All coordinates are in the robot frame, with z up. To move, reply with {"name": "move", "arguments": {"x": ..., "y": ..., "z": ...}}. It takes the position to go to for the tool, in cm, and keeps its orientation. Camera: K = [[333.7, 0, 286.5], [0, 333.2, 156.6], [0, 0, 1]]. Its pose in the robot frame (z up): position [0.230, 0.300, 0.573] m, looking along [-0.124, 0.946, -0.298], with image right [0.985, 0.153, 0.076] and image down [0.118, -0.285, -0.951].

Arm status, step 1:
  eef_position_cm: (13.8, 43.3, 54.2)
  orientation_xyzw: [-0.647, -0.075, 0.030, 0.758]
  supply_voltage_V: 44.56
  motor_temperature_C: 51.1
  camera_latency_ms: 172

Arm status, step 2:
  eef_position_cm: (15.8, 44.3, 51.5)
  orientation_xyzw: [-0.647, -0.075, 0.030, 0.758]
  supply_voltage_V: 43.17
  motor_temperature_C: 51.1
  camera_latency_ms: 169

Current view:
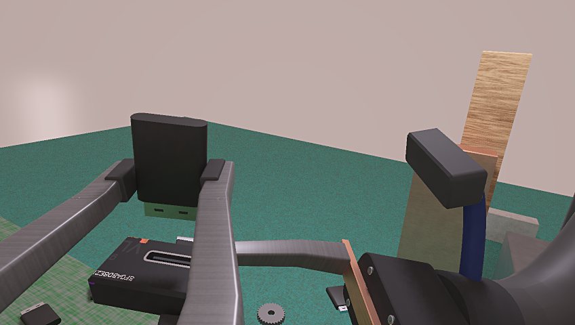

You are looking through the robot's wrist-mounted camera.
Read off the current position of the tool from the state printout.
(15.8, 44.3, 51.5)
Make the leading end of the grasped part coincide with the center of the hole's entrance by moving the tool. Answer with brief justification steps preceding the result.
Now at (15.8, 44.3, 51.5)
Move by (0.0, -0.2, -2.4)
x: 15.8 + 0.0 = 15.8
y: 44.3 - 0.2 = 44.1
z: 51.5 - 2.4 = 49.1
Answer: {"name": "move", "arguments": {"x": 15.8, "y": 44.1, "z": 49.1}}
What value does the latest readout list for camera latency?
169 ms
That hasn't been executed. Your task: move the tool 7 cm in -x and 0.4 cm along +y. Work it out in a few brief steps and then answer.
Now at (15.8, 44.3, 51.5)
Move by (-7.0, 0.4, 0.0)
x: 15.8 - 7.0 = 8.8
y: 44.3 + 0.4 = 44.7
z: 51.5 + 0.0 = 51.5
Answer: {"name": "move", "arguments": {"x": 8.8, "y": 44.7, "z": 51.5}}
